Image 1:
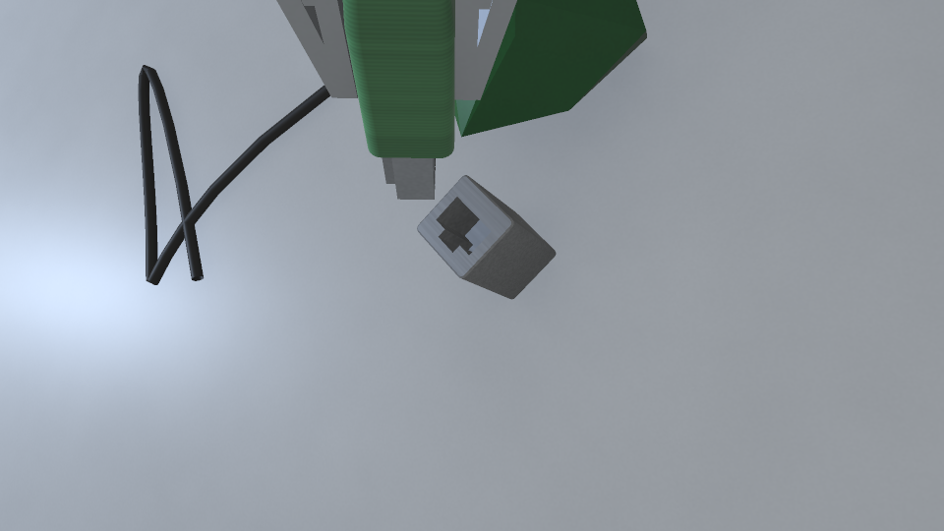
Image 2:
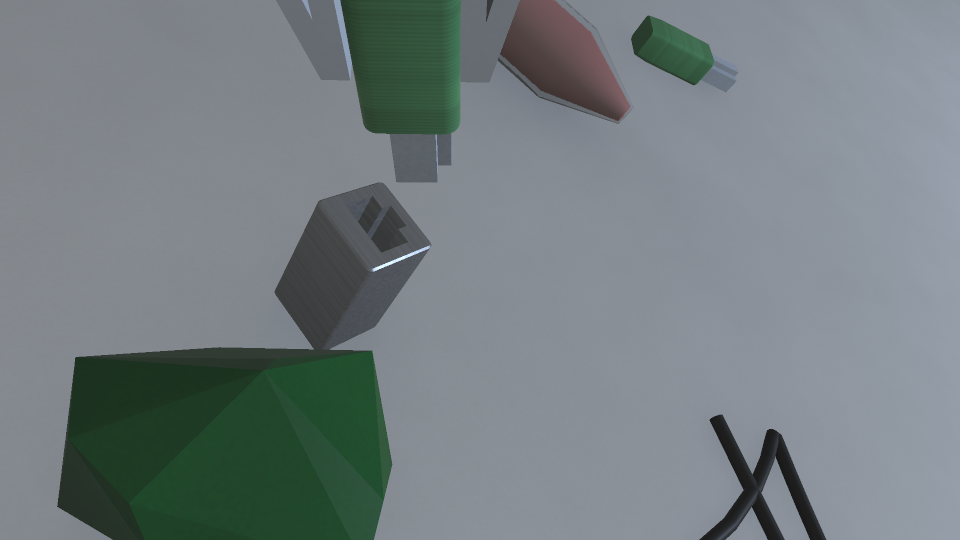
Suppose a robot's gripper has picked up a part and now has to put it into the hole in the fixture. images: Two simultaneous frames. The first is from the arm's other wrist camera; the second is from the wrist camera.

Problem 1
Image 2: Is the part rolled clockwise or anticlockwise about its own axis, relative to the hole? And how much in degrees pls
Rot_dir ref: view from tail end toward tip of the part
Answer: Clockwise, 39°
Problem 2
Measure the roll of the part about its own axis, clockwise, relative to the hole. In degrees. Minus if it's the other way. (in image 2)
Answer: 39
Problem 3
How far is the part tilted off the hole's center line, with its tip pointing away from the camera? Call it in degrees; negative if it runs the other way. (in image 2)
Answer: 22
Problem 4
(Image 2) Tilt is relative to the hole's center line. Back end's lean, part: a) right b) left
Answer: b
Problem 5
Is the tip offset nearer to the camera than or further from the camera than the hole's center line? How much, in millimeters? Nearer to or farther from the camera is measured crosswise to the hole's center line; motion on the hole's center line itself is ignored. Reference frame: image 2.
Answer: Nearer, 4.1 mm
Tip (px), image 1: (417, 173)
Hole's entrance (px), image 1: (463, 225)
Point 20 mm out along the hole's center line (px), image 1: (417, 198)
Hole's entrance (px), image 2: (376, 223)
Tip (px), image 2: (418, 153)
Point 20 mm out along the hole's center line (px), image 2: (419, 151)
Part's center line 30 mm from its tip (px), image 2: (406, 16)
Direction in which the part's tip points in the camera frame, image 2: [-0.03, 0.44, 0.90]
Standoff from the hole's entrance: 22.7 mm
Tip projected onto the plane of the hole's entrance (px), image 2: (368, 236)
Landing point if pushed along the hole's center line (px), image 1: (468, 207)
